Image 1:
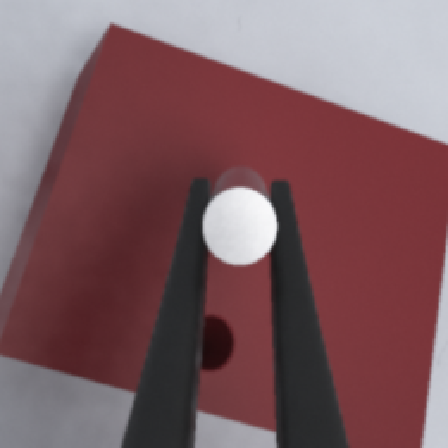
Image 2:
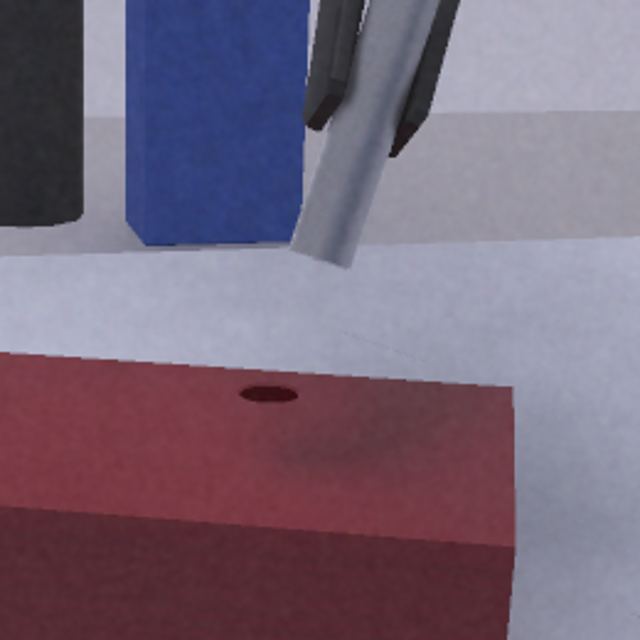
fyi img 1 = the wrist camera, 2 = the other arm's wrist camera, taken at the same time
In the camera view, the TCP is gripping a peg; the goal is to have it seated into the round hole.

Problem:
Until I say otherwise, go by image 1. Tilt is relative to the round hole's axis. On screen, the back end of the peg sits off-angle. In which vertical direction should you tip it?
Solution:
Up
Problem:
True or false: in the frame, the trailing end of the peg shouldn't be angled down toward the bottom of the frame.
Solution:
True
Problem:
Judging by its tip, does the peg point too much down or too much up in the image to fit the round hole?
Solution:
up
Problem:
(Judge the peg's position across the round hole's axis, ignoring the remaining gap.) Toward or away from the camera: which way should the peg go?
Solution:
Toward the camera
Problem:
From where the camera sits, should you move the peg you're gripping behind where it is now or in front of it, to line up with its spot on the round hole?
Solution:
In front
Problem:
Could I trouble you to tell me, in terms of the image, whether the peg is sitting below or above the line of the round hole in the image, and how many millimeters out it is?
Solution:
Above, 25.8 mm
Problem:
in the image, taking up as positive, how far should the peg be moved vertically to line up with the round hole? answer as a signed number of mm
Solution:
-25.8 mm
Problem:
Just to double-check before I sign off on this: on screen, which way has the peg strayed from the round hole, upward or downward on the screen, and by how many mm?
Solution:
Upward, 25.8 mm
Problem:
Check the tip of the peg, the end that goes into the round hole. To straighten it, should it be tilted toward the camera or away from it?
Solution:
Toward the camera
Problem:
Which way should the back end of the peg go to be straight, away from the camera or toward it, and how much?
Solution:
Away from the camera, 20.5 degrees.
